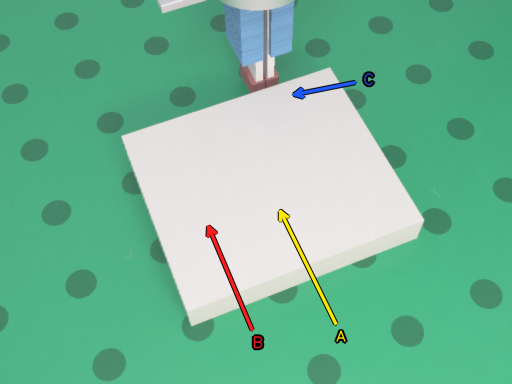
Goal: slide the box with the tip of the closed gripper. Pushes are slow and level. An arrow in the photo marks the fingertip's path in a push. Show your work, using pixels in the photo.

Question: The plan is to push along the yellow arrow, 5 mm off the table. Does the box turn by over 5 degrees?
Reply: Center of mass: [266, 186]
Path: [335, 323] to [280, 211]
Looking along the push, its line passes 3 mm right of the center of mass.
That leaves almost no lever to turn it.
Answer: No.
